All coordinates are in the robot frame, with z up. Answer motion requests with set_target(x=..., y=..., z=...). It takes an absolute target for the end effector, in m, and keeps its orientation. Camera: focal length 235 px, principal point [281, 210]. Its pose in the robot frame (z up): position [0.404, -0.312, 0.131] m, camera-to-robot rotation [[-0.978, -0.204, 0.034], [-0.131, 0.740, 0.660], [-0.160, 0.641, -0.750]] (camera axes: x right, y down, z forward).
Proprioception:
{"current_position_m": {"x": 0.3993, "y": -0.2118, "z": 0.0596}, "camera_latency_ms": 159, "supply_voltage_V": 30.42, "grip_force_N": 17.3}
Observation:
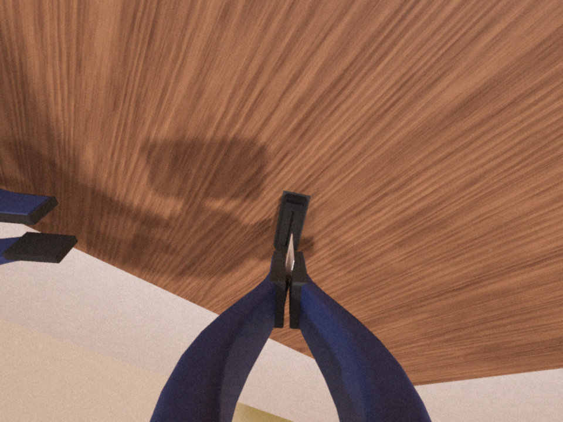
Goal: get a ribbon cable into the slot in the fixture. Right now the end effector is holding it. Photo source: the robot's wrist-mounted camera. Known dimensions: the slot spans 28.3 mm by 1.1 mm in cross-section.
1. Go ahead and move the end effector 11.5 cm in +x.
set_target(x=0.5143, y=-0.2118, z=0.0596)
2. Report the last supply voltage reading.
30.42 V
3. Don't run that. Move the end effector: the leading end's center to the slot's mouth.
set_target(x=0.4007, y=-0.2049, z=0.0336)
